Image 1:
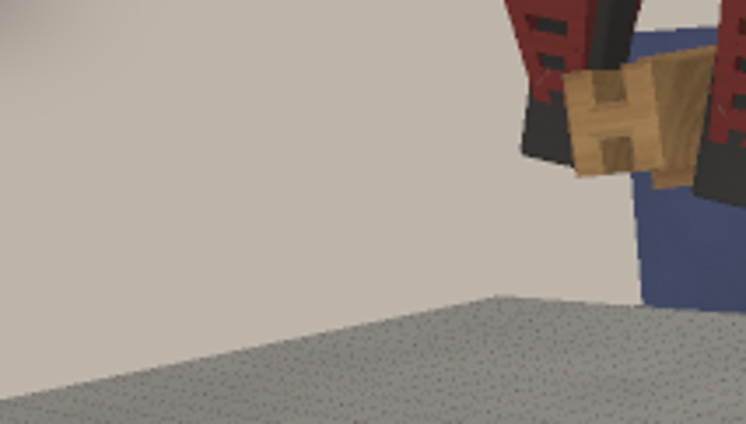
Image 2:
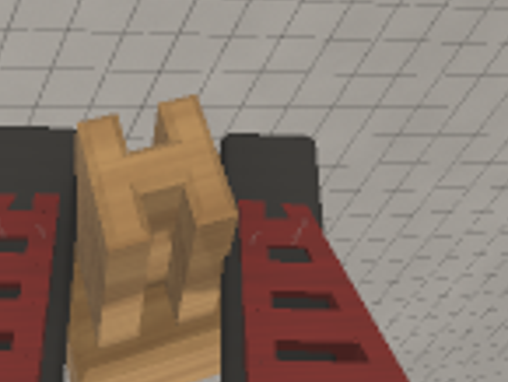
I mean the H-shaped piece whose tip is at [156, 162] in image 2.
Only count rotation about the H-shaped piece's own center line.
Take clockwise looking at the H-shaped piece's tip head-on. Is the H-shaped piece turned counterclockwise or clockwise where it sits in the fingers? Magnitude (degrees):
counterclockwise, 18°

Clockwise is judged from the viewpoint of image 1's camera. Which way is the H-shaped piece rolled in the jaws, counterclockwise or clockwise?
counterclockwise

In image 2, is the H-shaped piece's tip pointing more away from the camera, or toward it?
toward
